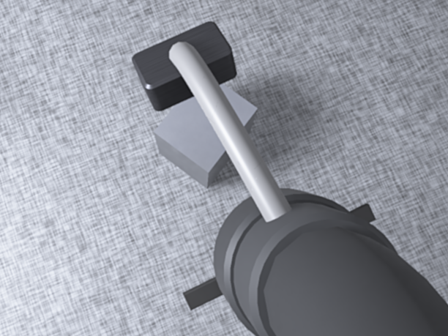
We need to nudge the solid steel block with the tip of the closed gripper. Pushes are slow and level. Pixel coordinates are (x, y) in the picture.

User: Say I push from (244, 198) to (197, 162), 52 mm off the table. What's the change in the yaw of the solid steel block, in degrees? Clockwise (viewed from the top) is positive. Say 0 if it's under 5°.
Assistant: 22
